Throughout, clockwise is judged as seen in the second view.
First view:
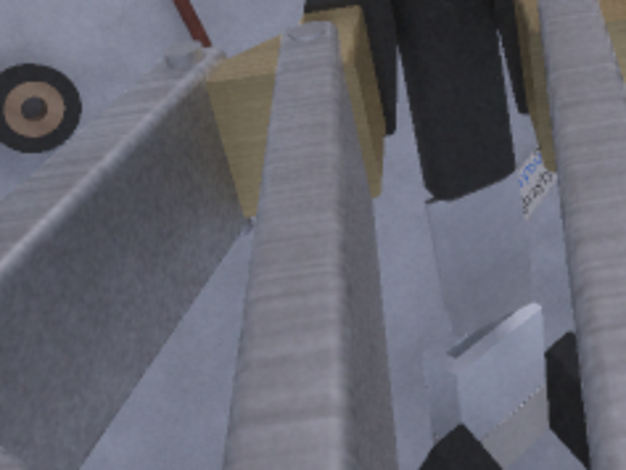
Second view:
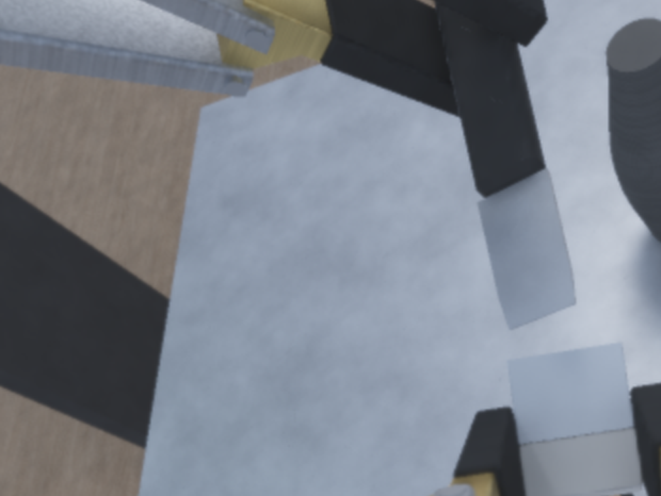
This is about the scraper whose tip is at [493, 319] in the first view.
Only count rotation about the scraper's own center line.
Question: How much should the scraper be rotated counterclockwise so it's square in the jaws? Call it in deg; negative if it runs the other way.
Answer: 24.9

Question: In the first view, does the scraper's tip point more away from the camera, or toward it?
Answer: away

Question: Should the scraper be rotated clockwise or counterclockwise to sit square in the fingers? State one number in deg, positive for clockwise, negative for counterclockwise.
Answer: -24.9
